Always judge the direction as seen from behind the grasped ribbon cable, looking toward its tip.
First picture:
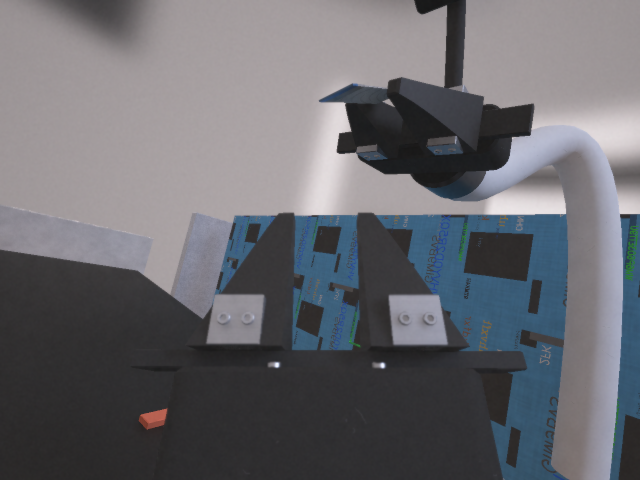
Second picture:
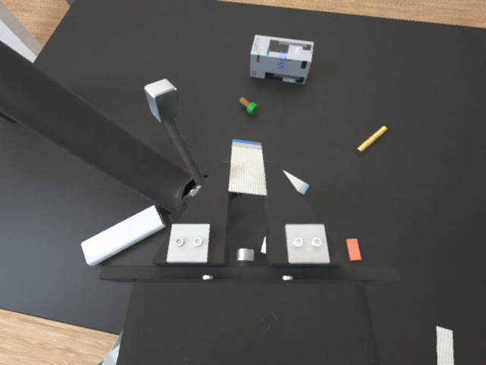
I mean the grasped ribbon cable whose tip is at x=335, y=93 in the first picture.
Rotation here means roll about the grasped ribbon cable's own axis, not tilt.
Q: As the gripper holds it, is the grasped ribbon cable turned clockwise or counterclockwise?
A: Clockwise
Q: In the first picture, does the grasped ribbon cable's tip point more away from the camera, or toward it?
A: Toward
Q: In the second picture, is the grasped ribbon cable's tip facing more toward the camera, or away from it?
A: Away
